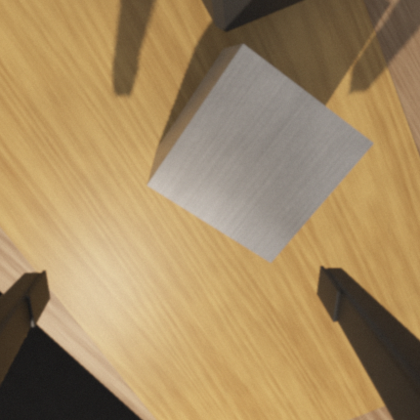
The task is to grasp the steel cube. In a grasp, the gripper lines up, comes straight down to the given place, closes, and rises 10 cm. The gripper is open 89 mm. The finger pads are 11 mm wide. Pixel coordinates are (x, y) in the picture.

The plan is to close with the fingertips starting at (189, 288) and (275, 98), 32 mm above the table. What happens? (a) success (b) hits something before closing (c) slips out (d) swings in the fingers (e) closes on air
b
